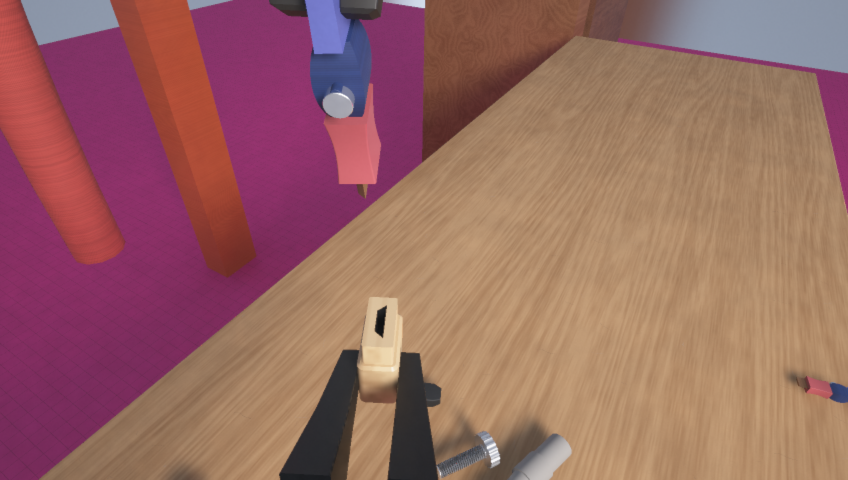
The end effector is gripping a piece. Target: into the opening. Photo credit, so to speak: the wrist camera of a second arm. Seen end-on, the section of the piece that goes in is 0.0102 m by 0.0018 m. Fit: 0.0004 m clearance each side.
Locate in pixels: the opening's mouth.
[380, 320]
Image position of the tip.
[364, 183]
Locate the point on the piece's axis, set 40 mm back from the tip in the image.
[331, 5]
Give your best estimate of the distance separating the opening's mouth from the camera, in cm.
12.8 cm
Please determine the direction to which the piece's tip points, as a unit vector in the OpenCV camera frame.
[0.03, 0.61, 0.79]
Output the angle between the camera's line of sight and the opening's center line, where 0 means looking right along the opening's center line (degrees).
41°
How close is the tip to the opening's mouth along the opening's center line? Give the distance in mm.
40.0 mm
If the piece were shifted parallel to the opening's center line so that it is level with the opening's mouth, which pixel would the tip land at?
[369, 305]
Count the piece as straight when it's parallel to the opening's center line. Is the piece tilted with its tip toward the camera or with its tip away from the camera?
It's tilted 13° with its tip away from the camera.
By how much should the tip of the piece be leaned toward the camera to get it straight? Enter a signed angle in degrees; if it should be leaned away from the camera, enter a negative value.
13°
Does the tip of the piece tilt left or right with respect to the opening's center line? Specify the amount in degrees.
right, 5°
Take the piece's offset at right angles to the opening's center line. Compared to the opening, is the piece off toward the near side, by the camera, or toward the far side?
Toward the far side, 6.0 mm.
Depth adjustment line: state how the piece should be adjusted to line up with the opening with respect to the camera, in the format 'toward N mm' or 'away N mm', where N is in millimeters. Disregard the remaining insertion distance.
toward 6.0 mm
